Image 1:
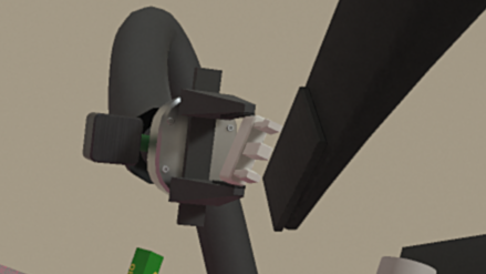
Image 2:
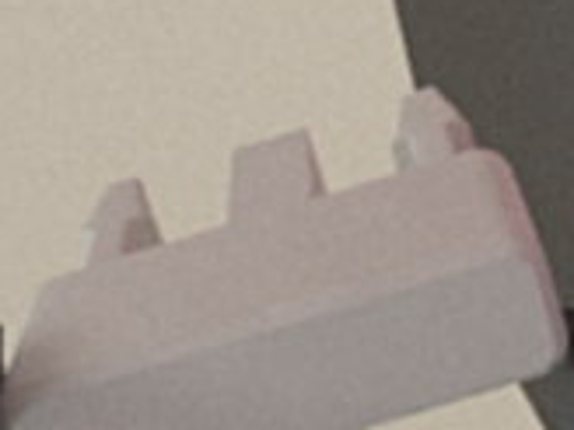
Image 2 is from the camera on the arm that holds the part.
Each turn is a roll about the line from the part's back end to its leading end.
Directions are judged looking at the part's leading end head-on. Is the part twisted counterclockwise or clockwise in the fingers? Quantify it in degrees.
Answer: Clockwise, 17°
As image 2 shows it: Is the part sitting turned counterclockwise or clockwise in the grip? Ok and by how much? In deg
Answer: Counterclockwise, 17°
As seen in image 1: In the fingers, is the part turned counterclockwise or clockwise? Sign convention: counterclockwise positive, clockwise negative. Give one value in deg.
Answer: -17
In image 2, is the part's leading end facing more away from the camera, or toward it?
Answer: Away
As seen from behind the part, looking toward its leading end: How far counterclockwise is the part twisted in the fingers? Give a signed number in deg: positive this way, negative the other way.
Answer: 17
